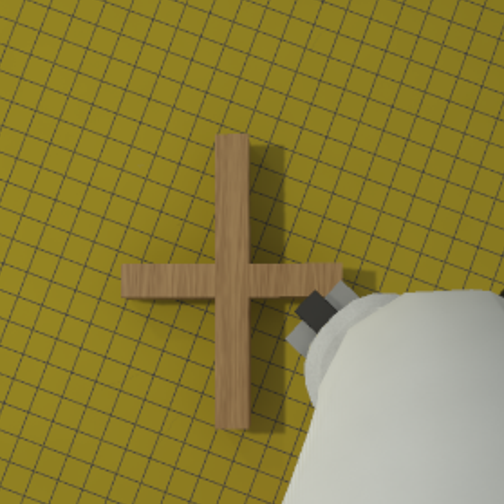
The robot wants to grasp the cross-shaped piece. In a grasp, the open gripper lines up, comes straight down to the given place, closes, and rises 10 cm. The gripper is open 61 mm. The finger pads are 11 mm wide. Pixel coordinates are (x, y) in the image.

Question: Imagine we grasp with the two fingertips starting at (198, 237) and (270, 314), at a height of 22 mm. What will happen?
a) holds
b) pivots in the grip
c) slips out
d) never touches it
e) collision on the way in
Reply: a
